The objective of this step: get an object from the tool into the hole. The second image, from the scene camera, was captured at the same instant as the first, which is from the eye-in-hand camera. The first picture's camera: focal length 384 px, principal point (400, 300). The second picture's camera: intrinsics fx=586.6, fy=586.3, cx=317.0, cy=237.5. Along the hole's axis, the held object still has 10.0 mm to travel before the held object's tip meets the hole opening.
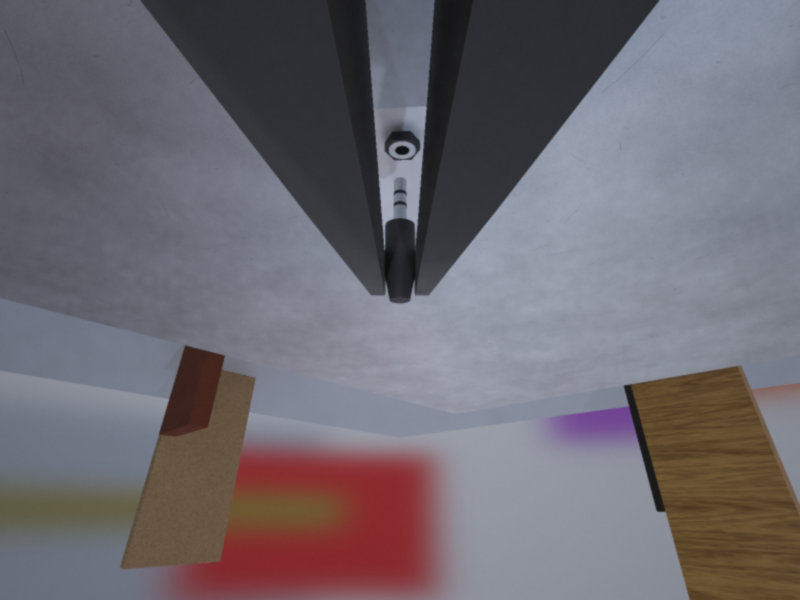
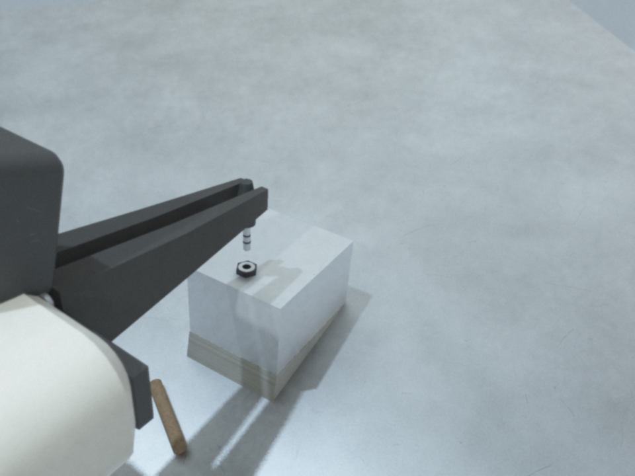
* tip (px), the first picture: (400, 179)
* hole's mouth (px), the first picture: (402, 150)
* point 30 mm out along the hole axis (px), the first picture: (402, 248)
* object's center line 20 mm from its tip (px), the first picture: (400, 246)
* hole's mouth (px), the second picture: (246, 266)
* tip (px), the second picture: (246, 249)
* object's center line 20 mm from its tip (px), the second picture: (246, 211)
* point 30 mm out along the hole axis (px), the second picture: (247, 209)
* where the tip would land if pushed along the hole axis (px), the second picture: (246, 267)
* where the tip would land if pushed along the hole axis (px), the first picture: (400, 148)
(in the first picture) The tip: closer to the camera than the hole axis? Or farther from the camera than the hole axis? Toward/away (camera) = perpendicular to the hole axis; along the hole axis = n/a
closer
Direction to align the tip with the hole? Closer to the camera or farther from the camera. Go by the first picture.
farther
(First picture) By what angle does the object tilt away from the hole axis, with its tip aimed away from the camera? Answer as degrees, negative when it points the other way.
1.6
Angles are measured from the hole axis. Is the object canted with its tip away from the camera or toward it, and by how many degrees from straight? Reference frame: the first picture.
Tip away from the camera, 1.6°
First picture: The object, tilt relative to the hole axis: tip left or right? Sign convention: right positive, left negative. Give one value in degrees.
0.1
